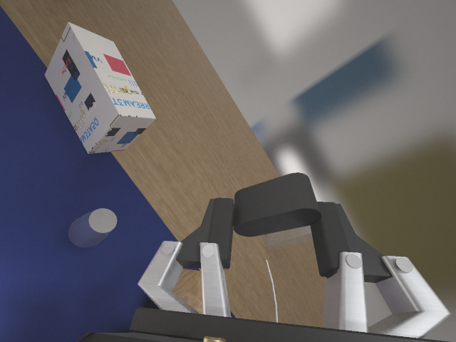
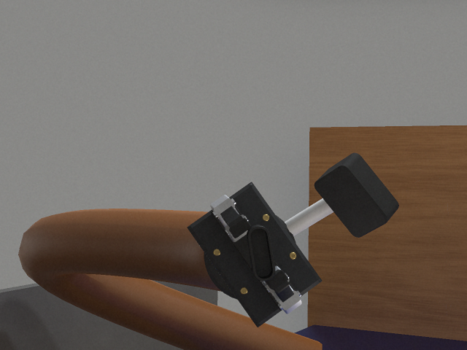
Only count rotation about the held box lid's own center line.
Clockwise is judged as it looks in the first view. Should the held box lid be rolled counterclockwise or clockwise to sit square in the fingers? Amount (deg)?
clockwise, 26 degrees
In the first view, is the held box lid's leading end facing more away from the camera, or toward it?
away
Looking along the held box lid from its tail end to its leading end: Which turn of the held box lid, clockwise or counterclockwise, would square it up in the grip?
clockwise
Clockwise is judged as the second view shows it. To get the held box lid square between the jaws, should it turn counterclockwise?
yes
